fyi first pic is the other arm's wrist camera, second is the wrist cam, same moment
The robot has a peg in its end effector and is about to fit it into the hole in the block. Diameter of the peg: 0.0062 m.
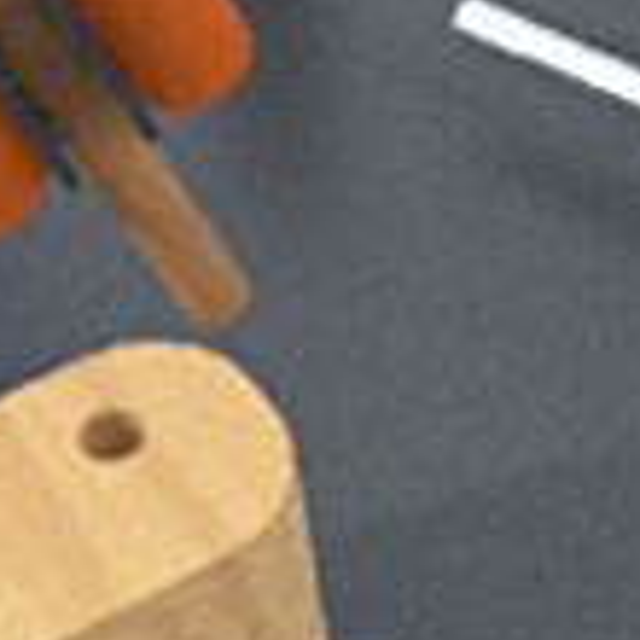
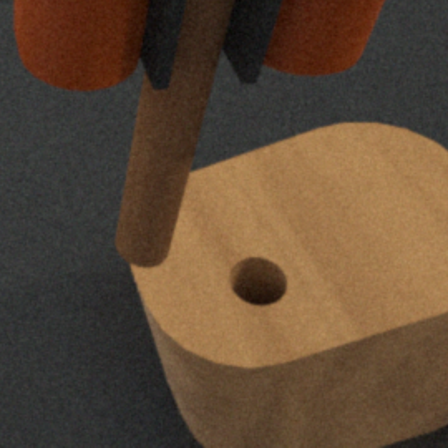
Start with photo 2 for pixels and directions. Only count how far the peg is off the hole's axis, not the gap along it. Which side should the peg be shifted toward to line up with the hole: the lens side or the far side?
the far side
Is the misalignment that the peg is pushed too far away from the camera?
No
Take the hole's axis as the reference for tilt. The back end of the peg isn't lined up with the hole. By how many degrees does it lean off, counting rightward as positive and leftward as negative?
+16°
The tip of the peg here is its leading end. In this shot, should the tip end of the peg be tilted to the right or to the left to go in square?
It should be tilted to the right.
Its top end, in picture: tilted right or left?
right
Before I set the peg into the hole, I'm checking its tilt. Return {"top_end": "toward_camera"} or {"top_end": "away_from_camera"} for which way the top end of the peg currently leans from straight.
{"top_end": "away_from_camera"}
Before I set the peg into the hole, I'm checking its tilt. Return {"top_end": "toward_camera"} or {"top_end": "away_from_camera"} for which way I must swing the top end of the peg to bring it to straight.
{"top_end": "toward_camera"}
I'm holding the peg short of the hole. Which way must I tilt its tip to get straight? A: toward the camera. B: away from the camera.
B
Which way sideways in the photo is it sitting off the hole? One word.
left
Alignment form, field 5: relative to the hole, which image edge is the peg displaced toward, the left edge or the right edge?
Left edge
